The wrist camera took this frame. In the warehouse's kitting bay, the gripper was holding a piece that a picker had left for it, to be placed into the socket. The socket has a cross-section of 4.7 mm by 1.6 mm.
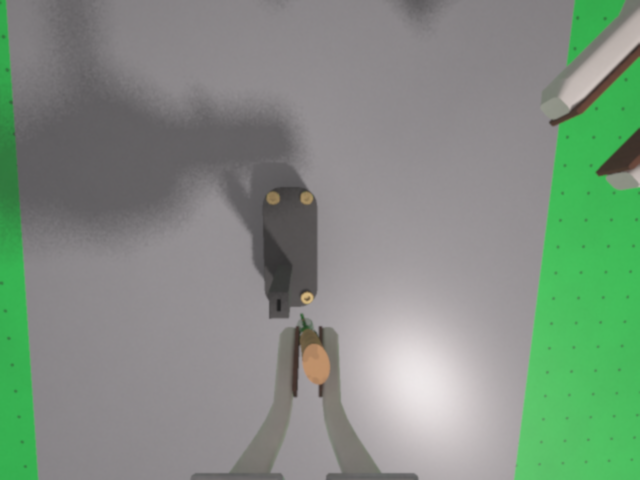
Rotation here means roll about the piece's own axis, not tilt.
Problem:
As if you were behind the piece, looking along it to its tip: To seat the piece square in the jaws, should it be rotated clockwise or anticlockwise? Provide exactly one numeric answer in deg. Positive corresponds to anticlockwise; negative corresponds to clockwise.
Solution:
-13
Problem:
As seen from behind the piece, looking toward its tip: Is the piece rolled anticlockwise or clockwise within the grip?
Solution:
Anticlockwise
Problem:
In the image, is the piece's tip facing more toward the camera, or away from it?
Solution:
Away
